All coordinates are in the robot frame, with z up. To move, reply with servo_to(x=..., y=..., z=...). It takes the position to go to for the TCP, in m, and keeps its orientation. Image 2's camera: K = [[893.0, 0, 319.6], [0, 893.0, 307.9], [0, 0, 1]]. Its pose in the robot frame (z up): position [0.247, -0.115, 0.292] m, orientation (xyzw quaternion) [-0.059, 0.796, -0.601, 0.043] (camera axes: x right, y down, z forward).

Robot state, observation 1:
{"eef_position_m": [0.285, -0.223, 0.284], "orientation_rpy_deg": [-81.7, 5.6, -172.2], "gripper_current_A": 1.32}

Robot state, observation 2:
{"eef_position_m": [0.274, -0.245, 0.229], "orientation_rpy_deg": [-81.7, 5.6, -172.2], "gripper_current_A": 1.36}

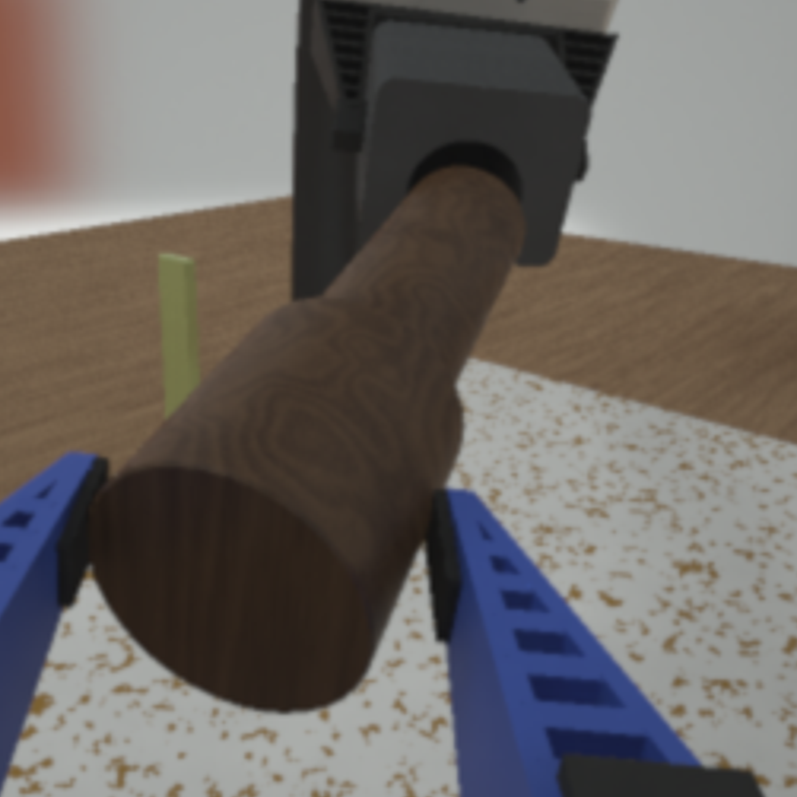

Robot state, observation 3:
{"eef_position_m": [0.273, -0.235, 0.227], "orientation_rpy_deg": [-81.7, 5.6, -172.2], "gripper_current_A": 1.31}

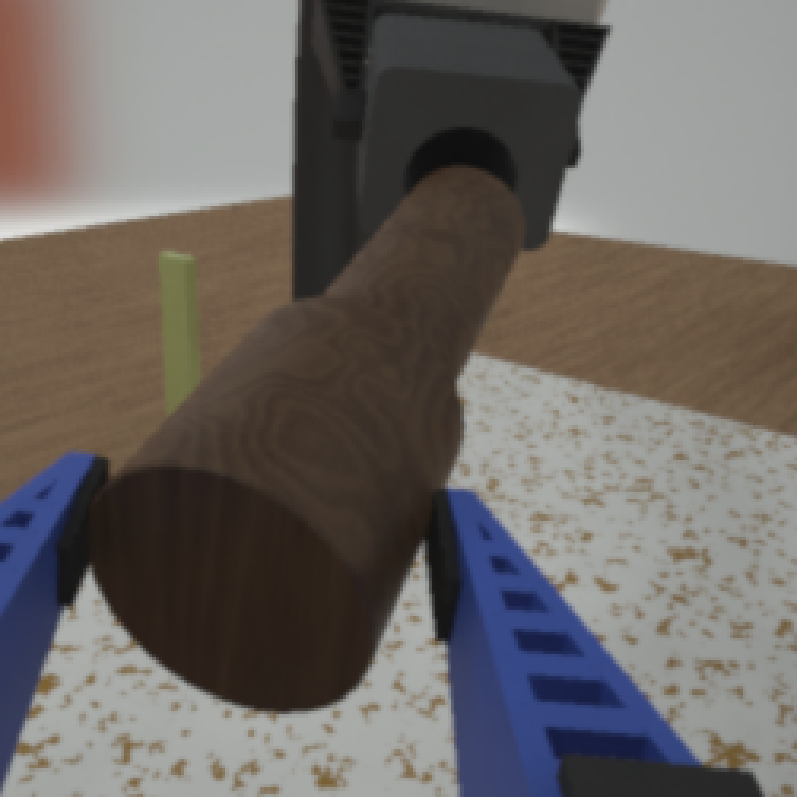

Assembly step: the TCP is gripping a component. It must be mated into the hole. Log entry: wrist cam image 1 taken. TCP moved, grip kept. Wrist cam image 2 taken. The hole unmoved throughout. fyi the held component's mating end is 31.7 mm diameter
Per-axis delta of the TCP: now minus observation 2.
[-0.001, 0.010, -0.002]
